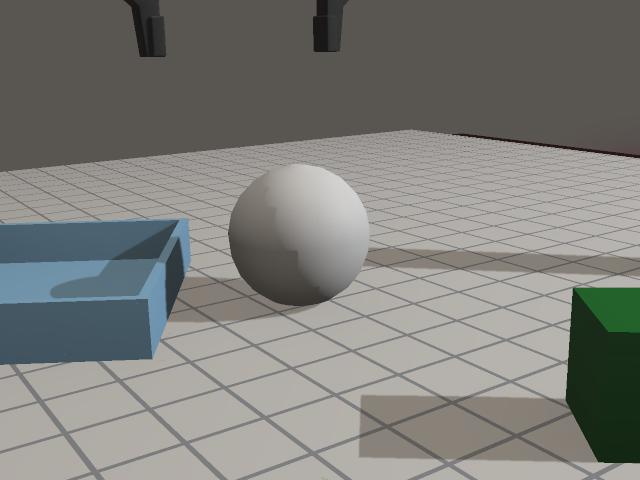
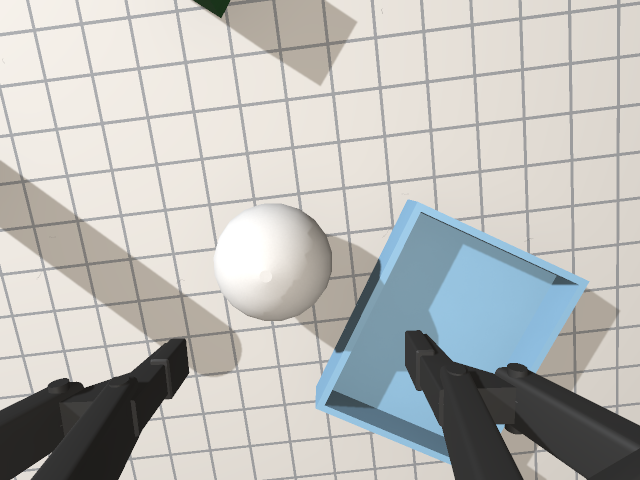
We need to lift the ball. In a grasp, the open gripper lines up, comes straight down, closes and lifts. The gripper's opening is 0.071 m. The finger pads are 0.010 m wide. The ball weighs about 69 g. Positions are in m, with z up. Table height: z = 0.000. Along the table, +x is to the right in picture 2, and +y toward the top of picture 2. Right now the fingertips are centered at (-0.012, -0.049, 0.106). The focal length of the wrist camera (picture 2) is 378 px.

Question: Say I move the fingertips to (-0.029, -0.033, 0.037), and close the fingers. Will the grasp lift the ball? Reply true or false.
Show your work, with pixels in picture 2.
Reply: Open fingertips: (198, 262) and (339, 257)
Their height above the table: 0.037 m
Way in: clear.
The fingers overlap it by 0.024 m from their tips.
Width at the pads: 0.057 m
Once gripped, the pads press on it about 10° from head-on.
Weight: about 69 g
Center of mass: (274, 261), 0.003 m horizontally from the middle of where it's gripped
The pads can hold that.
Answer: true
